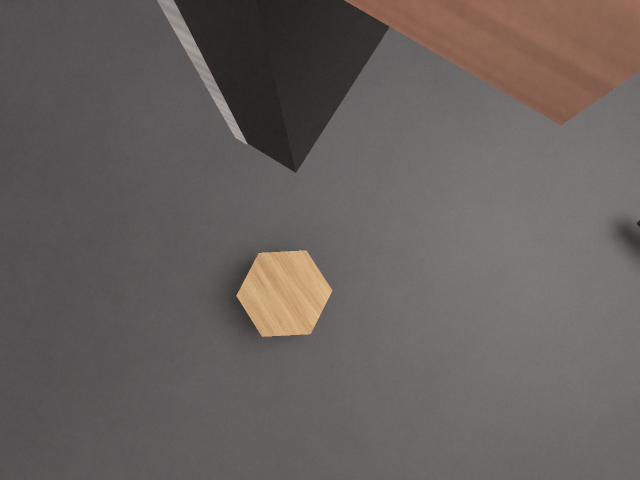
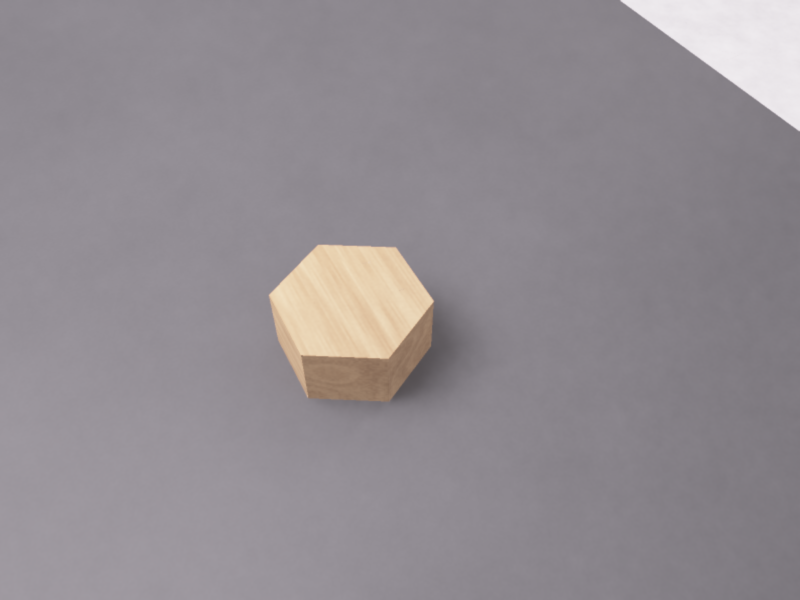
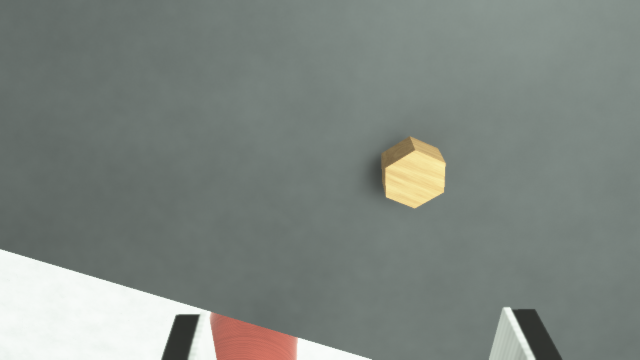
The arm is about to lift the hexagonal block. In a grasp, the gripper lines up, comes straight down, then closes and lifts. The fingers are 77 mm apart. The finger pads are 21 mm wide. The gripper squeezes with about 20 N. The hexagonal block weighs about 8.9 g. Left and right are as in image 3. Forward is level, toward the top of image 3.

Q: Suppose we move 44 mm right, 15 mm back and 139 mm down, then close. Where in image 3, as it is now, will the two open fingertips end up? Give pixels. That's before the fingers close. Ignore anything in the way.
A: (344, 151) and (485, 149)

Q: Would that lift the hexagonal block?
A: Yes.
